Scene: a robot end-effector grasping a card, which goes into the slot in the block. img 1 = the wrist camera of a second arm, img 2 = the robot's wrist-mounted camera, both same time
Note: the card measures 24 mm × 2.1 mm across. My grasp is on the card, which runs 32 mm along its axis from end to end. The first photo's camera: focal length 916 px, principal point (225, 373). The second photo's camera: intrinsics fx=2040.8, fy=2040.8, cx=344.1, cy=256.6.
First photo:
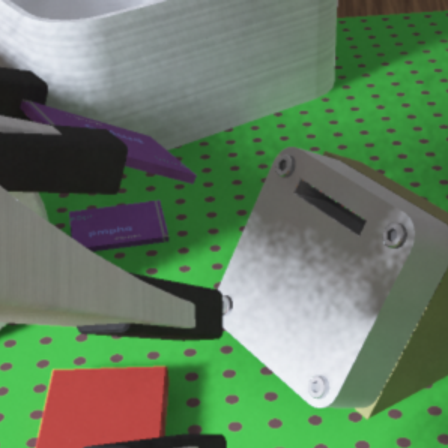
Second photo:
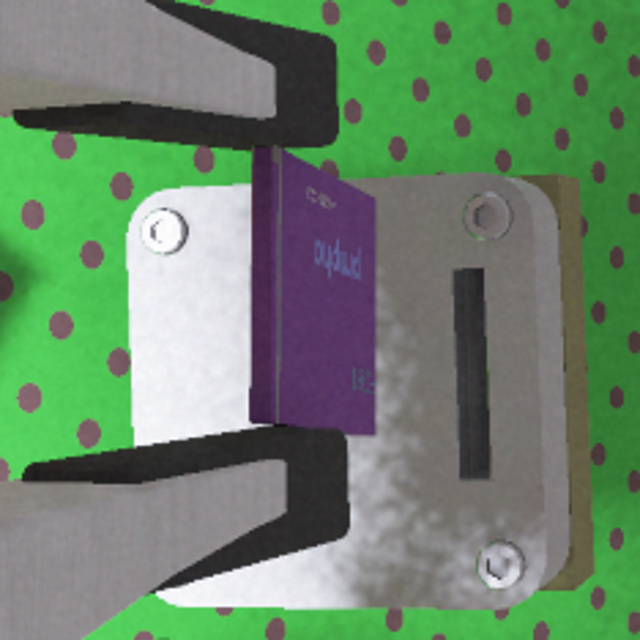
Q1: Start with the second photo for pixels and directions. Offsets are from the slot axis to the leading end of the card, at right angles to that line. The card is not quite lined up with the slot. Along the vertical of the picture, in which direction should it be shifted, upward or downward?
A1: Downward
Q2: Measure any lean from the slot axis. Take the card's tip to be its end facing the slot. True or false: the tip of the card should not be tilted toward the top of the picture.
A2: False
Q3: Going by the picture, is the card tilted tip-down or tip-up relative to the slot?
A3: tip-down
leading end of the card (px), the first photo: (171, 159)
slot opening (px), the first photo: (328, 206)
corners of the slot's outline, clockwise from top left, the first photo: (300, 178), (366, 221), (358, 235), (294, 192)
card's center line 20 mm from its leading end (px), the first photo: (92, 137)
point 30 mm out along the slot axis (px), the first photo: (242, 185)
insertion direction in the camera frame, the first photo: [0.73, 0.04, 0.68]
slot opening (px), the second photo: (471, 374)
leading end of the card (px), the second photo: (366, 317)
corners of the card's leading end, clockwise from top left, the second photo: (356, 199), (376, 198), (376, 436), (355, 436)
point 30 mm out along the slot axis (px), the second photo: (409, 387)
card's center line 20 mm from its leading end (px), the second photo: (304, 296)
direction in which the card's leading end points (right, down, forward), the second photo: [0.29, 0.12, 0.95]
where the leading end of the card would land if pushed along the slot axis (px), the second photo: (467, 308)
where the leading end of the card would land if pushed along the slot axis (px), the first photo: (308, 194)
